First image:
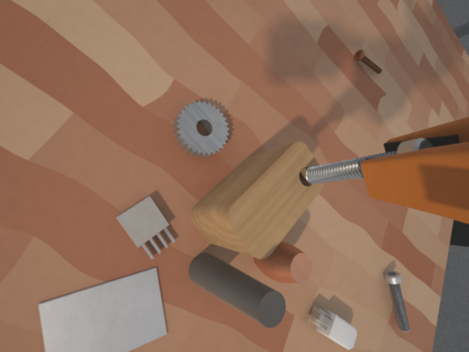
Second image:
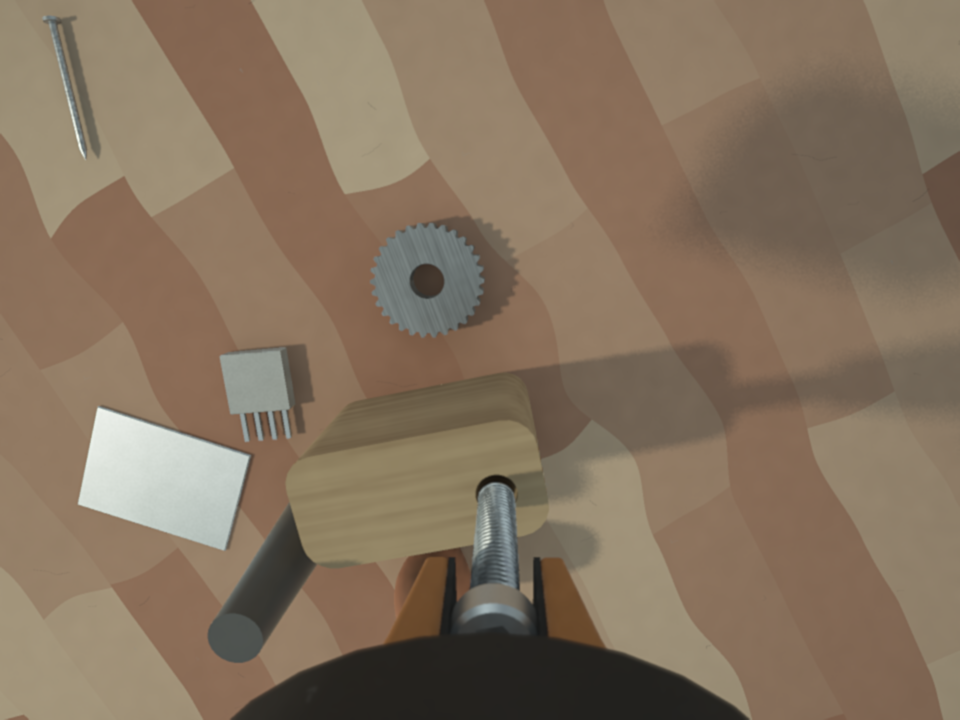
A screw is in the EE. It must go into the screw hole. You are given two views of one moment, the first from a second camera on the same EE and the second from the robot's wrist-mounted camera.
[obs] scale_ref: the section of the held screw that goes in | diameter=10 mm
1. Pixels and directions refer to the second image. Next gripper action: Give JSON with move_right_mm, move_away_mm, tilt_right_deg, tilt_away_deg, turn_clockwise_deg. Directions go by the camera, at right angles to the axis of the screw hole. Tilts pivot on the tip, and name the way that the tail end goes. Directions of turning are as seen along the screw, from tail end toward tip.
{"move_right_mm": 0.0, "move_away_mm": 0.3, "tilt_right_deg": 0, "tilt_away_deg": 0, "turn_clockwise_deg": 0}
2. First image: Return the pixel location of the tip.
(311, 175)
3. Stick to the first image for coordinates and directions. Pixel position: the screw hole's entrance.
(306, 176)
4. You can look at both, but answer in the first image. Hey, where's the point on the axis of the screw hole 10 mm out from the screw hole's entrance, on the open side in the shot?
(320, 174)
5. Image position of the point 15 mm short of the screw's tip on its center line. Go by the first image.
(332, 172)
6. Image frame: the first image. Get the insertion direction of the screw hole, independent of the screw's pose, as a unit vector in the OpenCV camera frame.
[-0.48, 0.11, 0.87]
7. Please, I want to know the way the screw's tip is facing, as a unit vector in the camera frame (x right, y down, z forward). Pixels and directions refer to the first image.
[-0.48, 0.11, 0.87]
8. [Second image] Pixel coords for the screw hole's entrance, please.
(496, 494)
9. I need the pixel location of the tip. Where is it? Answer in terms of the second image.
(496, 499)
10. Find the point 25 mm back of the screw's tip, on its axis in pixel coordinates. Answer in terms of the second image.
(495, 548)
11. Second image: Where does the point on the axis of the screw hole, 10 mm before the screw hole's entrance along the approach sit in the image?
(496, 511)
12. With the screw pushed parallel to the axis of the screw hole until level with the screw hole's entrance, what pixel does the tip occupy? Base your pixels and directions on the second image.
(496, 493)
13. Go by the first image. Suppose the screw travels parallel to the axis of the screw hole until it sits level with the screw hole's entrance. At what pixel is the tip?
(306, 176)
